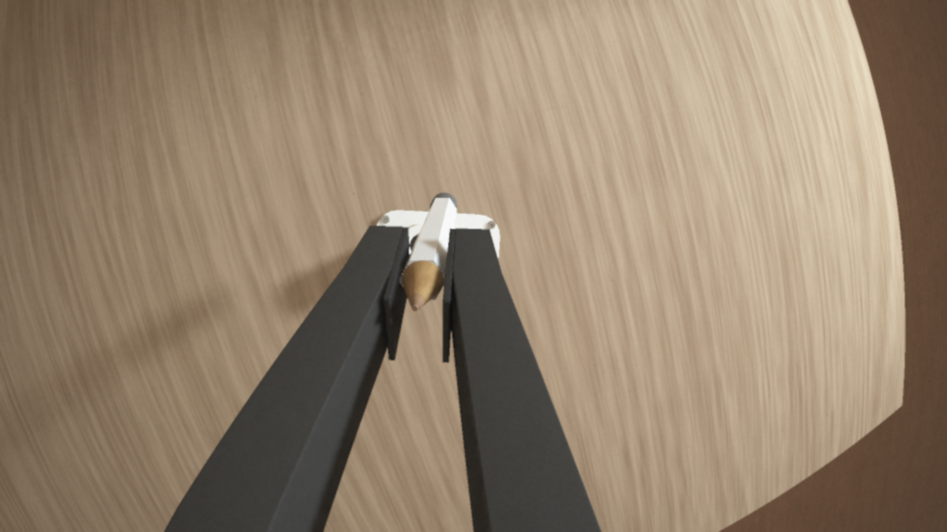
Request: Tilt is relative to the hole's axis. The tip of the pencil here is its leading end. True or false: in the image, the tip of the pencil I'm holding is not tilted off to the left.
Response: True

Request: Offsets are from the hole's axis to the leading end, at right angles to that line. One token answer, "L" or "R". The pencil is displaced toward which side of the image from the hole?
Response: R

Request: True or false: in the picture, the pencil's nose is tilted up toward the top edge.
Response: True

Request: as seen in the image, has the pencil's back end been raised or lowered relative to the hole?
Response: it's been lowered.

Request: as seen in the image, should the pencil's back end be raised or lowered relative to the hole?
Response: it should be raised.

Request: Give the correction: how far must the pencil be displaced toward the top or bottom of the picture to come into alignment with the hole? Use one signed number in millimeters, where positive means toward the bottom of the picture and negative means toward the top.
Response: +19 mm
